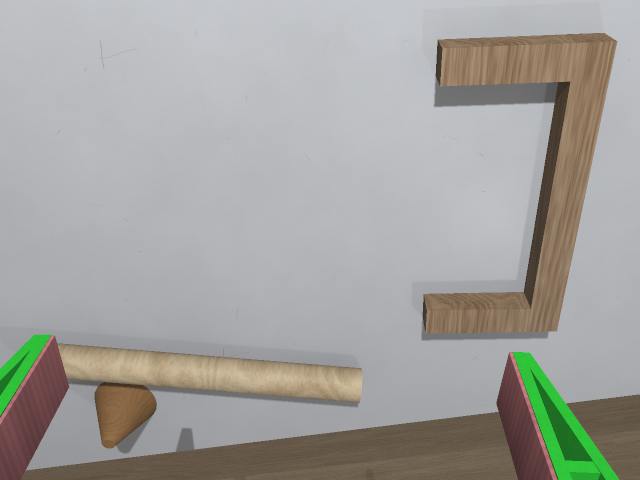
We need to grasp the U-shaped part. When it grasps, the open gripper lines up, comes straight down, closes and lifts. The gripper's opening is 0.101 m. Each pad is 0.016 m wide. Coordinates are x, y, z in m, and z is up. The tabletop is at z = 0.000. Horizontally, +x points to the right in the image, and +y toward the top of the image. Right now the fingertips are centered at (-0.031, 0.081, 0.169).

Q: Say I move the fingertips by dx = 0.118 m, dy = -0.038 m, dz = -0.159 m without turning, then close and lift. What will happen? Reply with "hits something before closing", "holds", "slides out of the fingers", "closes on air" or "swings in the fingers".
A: holds
